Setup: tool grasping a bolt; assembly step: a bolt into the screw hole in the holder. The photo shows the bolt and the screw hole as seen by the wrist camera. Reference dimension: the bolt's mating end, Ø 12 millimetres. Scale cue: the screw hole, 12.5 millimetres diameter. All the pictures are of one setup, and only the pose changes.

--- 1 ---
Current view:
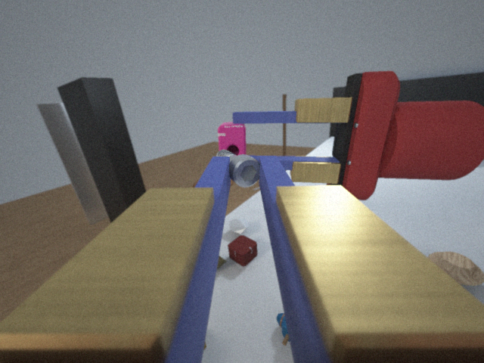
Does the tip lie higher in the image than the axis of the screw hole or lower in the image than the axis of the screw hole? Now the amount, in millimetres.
higher, 5.0 mm

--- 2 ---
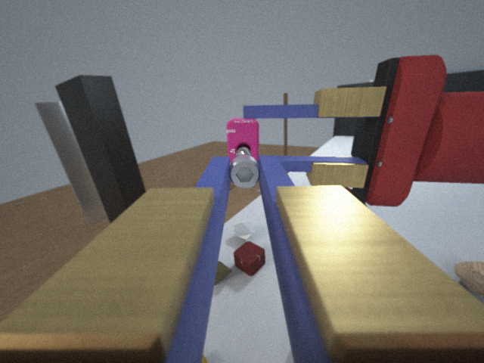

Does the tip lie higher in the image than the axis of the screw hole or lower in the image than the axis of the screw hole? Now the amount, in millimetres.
0.0 mm

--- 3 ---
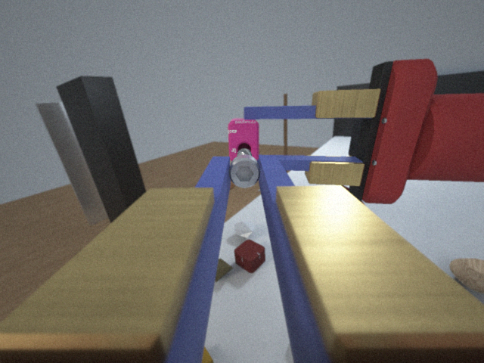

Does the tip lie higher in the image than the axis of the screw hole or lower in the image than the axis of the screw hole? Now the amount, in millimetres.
0.0 mm

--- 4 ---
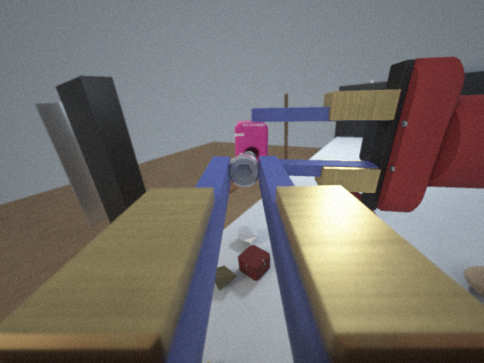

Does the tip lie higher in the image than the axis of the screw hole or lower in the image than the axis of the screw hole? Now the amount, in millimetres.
lower, 1.1 mm

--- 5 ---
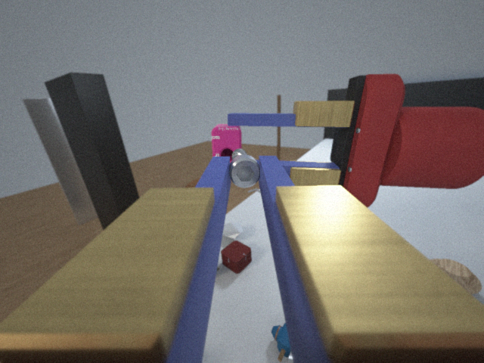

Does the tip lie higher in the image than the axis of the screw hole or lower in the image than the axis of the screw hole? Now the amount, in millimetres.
higher, 5.9 mm

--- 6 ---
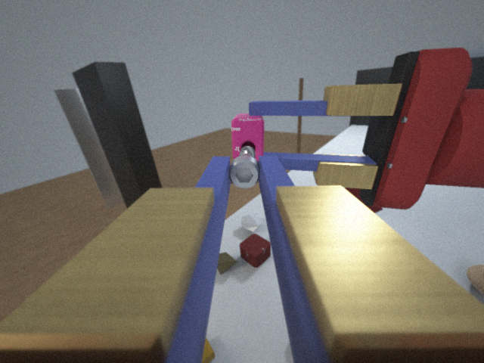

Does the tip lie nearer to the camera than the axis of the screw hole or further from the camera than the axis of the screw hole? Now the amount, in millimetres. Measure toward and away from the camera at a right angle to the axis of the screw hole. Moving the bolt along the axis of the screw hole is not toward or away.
nearer, 0.1 mm

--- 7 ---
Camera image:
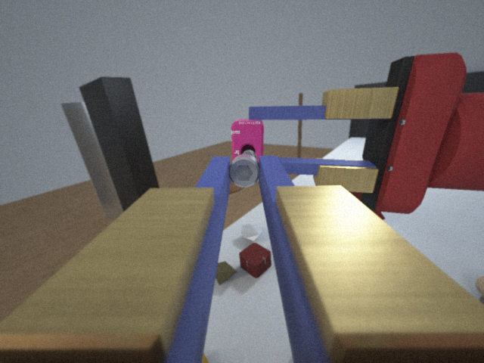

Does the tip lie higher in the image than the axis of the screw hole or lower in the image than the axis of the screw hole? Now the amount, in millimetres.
lower, 1.3 mm
